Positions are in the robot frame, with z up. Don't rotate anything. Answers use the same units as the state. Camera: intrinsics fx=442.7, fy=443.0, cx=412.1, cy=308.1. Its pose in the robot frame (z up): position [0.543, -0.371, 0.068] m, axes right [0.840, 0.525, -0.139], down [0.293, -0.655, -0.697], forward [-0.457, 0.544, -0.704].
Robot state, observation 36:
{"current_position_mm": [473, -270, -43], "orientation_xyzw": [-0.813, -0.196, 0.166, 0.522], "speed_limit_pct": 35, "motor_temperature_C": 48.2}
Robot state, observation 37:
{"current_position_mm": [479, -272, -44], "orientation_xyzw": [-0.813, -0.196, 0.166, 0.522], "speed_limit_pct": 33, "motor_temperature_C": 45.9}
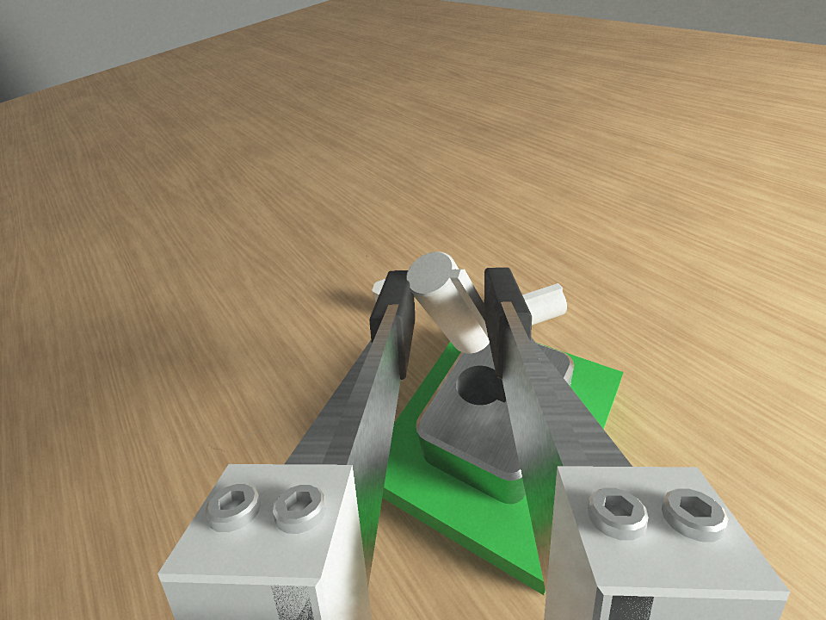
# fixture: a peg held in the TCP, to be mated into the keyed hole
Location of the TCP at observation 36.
[473, -270, -43]

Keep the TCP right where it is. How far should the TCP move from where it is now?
[0, 0, 0]
